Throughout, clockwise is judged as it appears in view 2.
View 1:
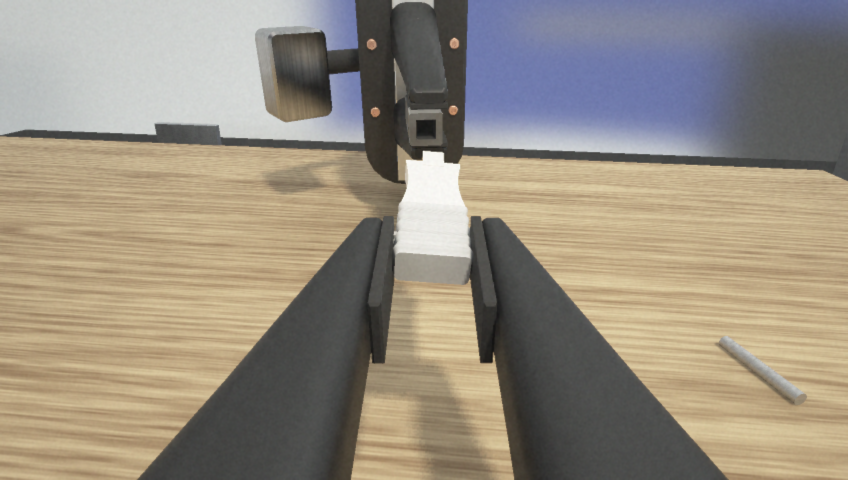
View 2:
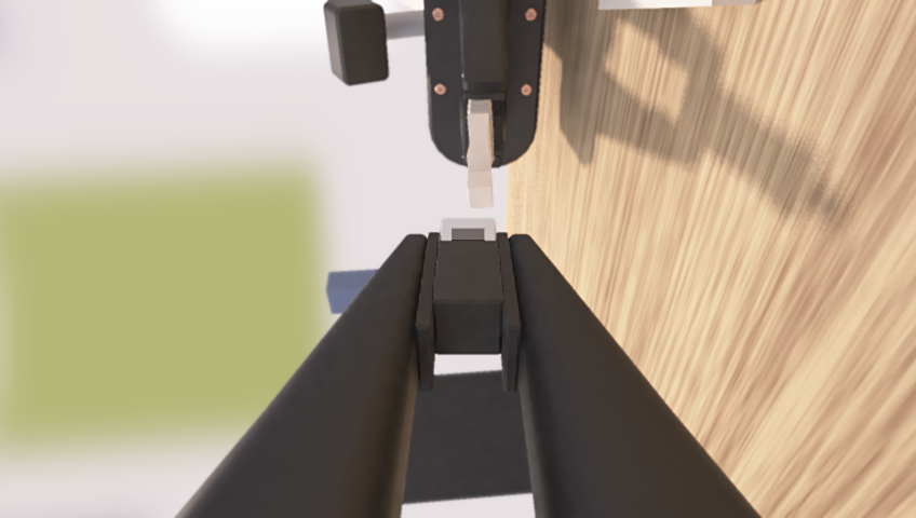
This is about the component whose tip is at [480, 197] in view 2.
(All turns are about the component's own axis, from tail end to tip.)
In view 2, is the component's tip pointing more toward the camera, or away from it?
Toward
